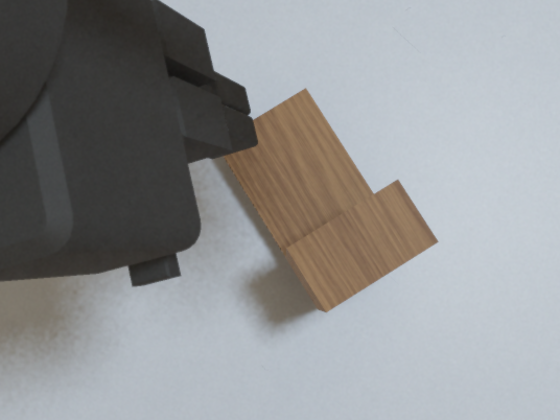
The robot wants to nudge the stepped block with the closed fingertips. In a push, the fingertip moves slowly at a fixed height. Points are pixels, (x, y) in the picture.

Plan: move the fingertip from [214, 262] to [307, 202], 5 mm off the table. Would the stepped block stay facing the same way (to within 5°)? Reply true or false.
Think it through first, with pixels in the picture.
In the picture, it goes mostly right.
The center of mass is at [334, 226]. Projected to the push's height, it's at [331, 230].
The push's line passes above the center of mass.
Pushing right, above the center of mass, turns it clockwise.
Answer: false
